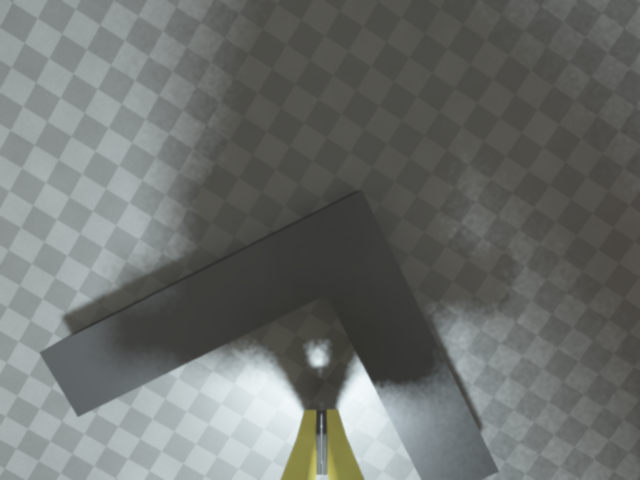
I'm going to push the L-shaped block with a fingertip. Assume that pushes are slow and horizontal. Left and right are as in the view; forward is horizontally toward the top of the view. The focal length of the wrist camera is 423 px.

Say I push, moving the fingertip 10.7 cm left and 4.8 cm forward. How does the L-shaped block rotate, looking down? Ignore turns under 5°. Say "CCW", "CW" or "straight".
CW

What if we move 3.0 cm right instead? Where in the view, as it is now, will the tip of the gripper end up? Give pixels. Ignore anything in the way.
(398, 428)
